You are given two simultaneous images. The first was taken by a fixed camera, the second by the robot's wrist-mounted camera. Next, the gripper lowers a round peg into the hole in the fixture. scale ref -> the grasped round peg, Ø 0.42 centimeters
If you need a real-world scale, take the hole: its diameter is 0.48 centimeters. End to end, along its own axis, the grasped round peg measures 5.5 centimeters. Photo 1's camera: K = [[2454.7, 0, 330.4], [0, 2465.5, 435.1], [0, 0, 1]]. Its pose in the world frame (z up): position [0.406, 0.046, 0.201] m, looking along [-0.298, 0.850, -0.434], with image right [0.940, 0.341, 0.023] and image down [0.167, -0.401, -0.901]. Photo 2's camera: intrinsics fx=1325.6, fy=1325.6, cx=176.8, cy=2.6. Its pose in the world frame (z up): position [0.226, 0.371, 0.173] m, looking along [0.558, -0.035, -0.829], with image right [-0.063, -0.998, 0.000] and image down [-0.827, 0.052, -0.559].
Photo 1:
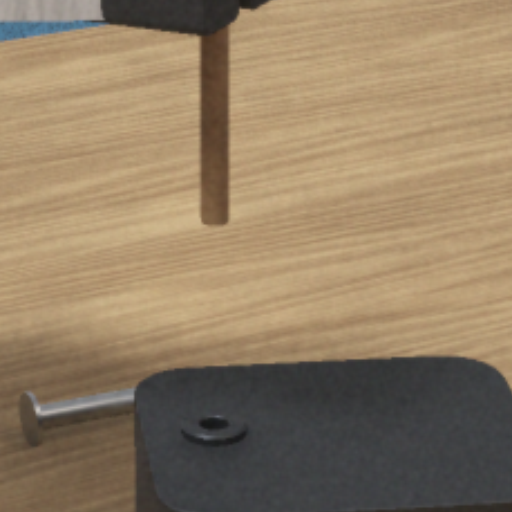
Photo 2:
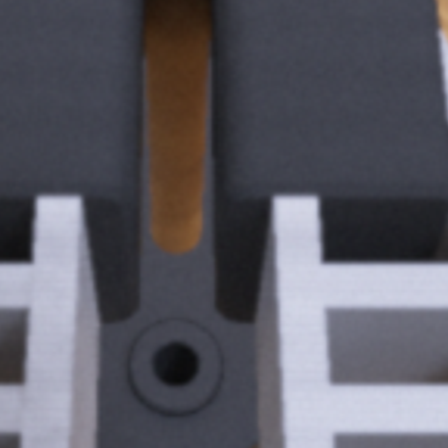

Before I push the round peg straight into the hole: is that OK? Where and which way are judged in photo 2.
Yes. It's lined up and straight, so guide it straight in.
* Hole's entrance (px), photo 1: (214, 422)
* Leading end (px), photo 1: (214, 221)
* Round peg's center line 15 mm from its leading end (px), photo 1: (214, 125)
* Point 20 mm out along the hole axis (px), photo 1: (214, 304)
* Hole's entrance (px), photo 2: (175, 363)
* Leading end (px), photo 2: (176, 230)
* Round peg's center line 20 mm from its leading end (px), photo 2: (176, 114)
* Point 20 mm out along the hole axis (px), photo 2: (175, 291)
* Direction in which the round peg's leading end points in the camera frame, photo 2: [0.00, 0.56, 0.83]
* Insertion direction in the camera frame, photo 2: [0.00, 0.56, 0.83]
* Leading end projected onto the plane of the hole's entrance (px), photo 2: (176, 363)
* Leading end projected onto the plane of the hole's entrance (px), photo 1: (214, 422)
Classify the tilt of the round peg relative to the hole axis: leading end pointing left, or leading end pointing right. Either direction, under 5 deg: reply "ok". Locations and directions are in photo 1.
ok
